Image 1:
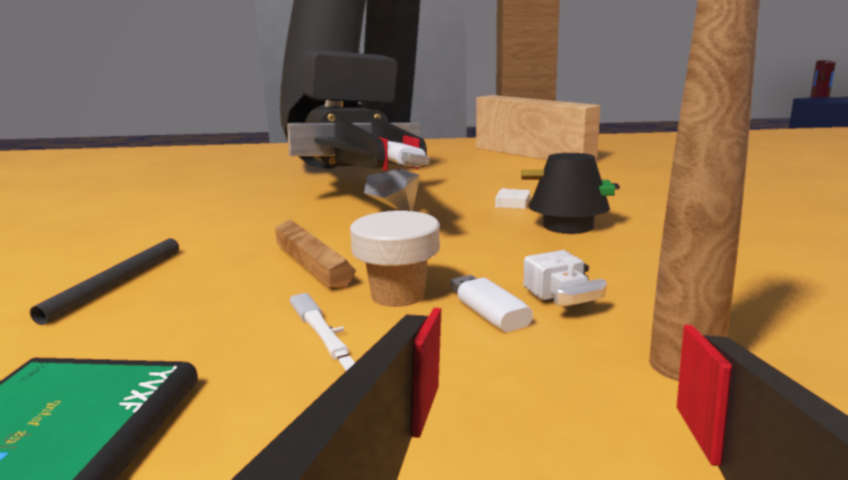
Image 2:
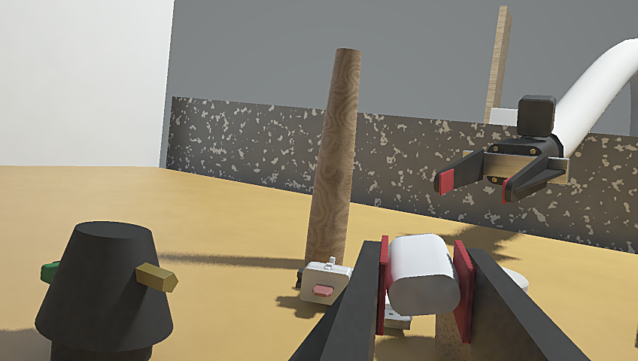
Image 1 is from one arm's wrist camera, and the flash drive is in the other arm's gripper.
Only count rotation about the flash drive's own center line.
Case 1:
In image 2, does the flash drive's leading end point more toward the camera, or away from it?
Away
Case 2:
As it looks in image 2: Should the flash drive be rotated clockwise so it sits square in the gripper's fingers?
Yes
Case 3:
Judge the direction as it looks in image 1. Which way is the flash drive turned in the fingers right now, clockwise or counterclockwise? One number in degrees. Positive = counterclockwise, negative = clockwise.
-10
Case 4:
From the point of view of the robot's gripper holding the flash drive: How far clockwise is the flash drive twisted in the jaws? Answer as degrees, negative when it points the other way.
-10
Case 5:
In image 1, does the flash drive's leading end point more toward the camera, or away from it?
Toward
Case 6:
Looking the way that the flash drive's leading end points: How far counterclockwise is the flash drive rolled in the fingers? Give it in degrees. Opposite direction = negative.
10
